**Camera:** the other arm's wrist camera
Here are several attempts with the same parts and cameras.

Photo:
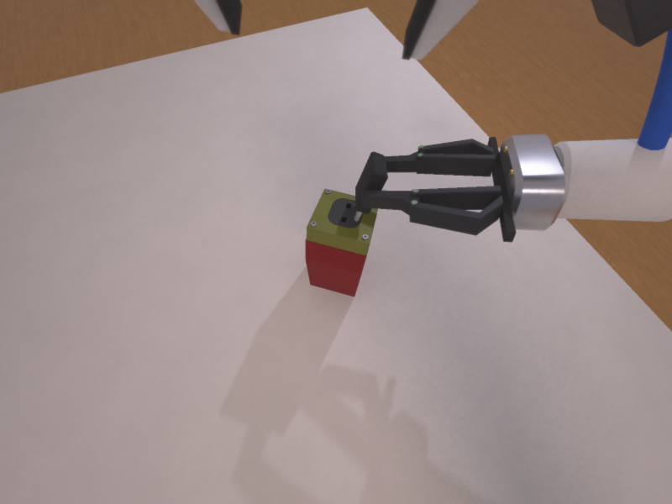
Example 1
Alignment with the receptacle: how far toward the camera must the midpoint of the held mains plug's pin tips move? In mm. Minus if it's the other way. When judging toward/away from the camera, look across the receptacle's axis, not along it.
-1.1
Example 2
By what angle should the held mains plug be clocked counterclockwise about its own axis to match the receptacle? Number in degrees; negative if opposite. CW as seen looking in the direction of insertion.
-10
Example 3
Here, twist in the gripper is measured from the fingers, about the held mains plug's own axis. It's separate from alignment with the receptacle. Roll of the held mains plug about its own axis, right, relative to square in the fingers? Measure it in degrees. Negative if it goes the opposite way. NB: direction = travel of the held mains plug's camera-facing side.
9
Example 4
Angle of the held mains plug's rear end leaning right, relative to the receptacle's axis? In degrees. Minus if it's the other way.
12

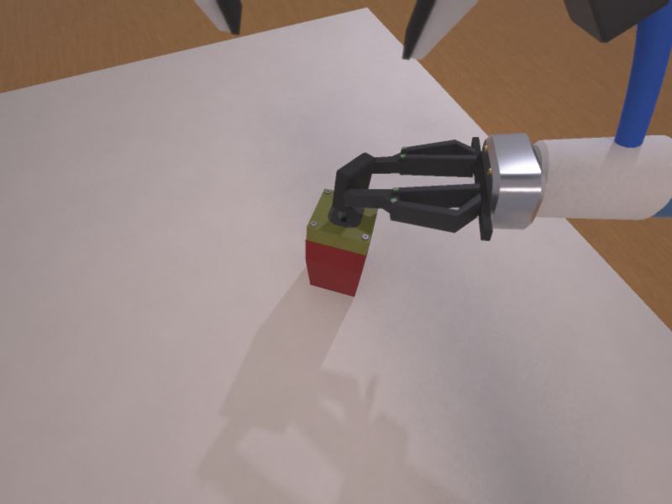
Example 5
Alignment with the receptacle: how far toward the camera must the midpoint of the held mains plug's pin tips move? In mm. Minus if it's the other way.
2.2
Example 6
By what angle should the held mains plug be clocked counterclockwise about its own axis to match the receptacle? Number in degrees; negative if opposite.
25
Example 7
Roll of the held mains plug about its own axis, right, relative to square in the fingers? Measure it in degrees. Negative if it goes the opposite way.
-25
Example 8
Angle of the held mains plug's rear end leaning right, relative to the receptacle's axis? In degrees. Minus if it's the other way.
1

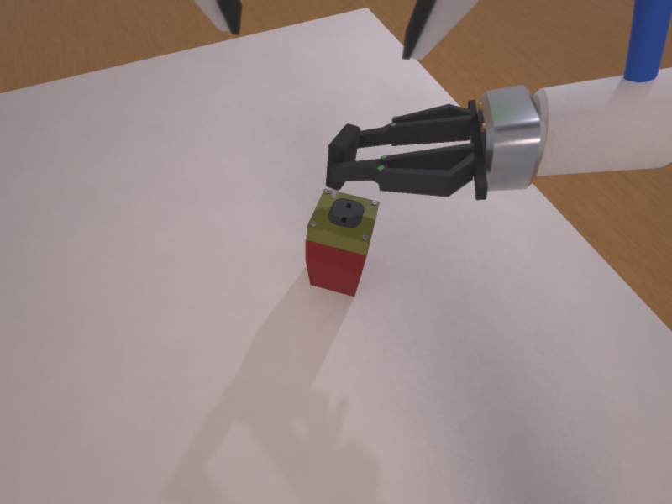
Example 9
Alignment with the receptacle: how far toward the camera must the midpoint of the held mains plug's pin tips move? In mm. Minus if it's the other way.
8.0
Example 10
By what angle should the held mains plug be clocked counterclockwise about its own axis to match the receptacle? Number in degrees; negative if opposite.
7
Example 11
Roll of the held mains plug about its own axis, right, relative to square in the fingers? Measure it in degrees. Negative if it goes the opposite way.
-7
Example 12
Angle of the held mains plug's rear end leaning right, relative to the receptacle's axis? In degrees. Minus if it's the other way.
0

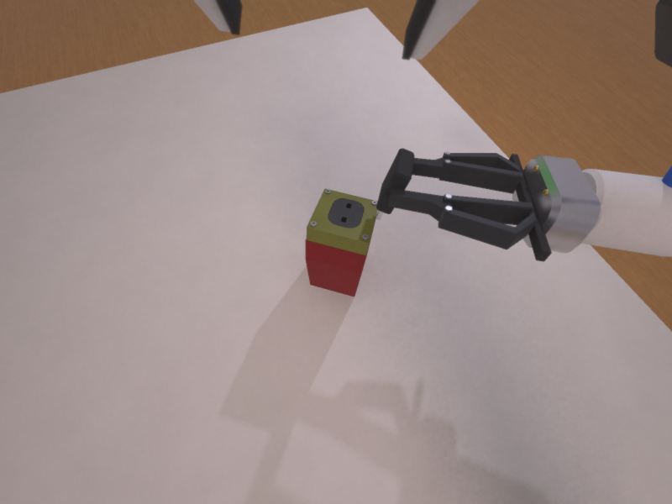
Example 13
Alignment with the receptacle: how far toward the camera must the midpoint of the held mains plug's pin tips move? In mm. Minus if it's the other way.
-1.2
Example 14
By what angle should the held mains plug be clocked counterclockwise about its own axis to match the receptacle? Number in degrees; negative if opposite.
0
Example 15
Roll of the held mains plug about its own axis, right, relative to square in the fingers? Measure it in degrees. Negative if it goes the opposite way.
0
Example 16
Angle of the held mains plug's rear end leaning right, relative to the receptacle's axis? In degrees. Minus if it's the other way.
10

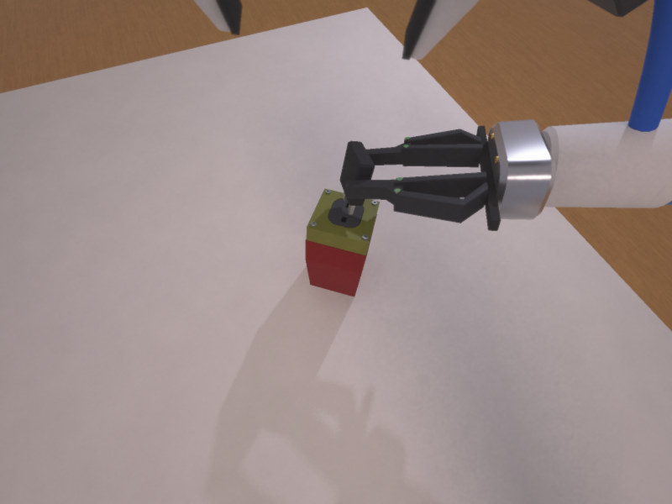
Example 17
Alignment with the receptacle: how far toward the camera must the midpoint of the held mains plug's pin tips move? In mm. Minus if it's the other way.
-0.1
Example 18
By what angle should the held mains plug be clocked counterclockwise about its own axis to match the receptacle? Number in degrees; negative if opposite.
-26
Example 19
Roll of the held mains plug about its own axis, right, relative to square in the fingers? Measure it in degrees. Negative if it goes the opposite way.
26
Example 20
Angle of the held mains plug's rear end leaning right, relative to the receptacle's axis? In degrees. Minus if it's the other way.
4
